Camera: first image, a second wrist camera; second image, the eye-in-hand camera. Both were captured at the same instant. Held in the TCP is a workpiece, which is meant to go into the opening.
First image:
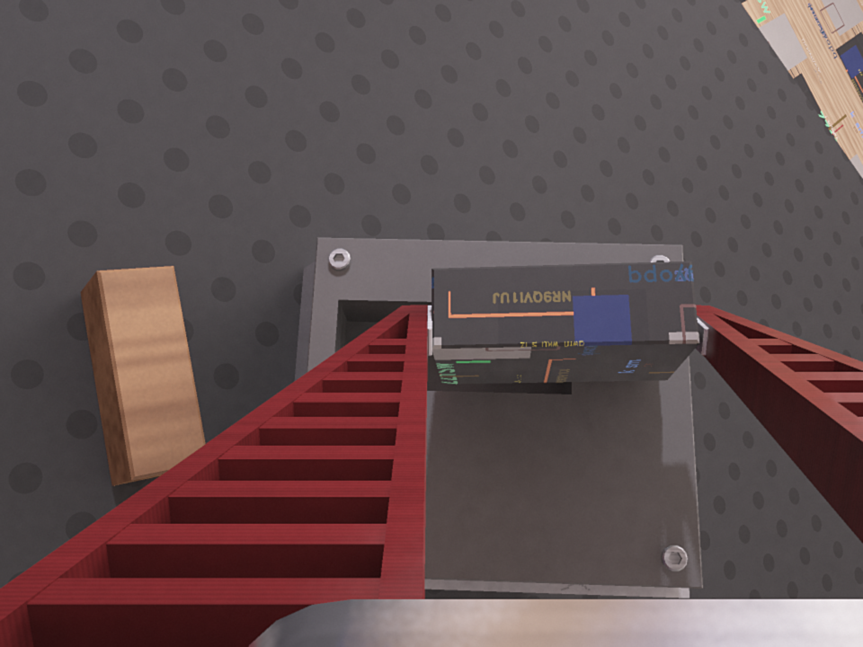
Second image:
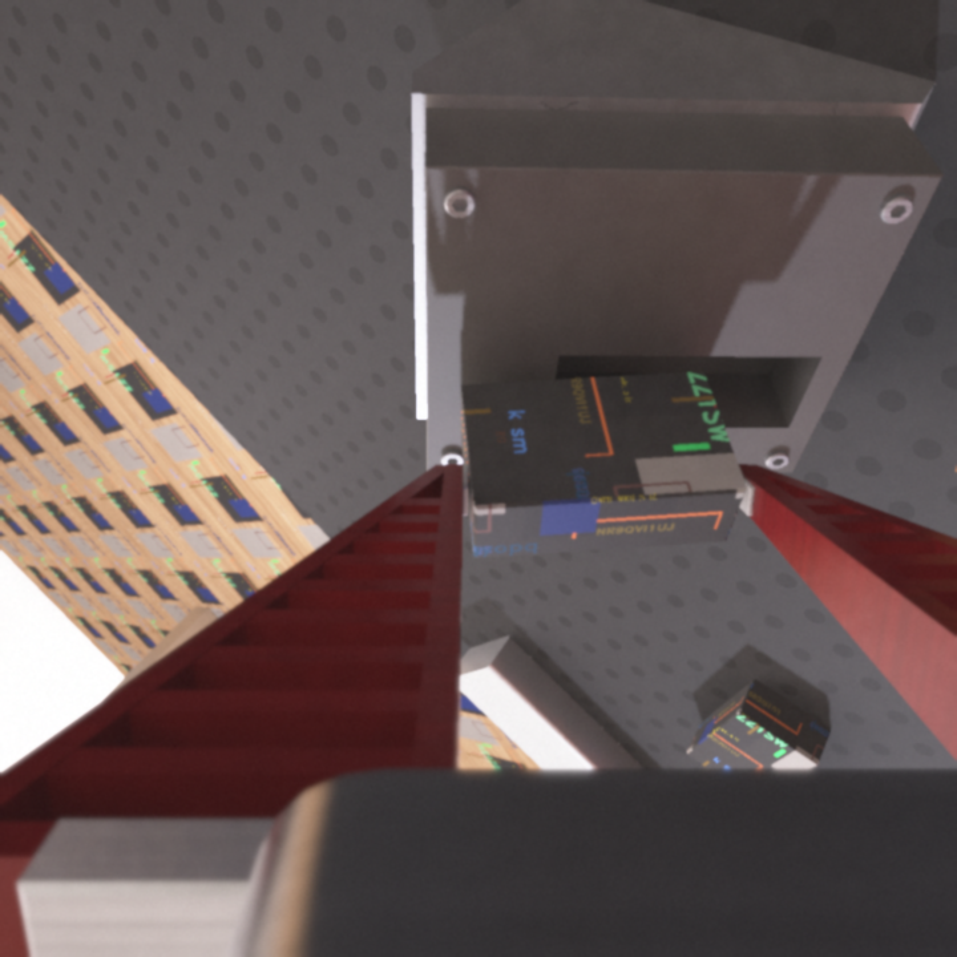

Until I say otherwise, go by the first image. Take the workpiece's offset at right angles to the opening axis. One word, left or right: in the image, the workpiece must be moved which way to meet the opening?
left
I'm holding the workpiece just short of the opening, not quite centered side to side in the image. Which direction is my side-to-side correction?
Leftward.
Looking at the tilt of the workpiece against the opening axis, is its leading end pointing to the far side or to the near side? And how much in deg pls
0.7 degrees to the far side
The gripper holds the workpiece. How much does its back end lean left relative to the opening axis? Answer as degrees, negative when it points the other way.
3.1
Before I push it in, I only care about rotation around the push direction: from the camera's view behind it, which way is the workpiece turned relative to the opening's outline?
Counterclockwise
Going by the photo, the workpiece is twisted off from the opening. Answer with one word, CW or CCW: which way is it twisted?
CCW
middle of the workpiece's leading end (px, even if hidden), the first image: [552, 347]
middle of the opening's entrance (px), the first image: [452, 346]
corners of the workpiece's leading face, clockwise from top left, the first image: [445, 318], [658, 313], [664, 378], [445, 382]
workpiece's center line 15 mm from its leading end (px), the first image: [556, 327]
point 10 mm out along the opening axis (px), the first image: [452, 333]
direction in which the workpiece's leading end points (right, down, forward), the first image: [0.08, 0.29, 0.95]
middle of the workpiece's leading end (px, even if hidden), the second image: [578, 404]
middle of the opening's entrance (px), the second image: [679, 393]
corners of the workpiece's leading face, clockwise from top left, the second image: [463, 384], [699, 371], [684, 422], [463, 435]
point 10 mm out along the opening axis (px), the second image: [689, 430]
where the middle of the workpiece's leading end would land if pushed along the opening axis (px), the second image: [576, 389]
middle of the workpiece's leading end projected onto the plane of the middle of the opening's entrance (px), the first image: [549, 352]
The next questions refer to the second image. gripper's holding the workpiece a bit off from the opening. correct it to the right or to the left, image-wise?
to the right
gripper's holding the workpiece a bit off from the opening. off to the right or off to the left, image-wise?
to the left
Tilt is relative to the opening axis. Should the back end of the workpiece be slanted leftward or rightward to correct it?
It should be slanted leftward.
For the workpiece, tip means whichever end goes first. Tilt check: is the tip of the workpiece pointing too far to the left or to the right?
left
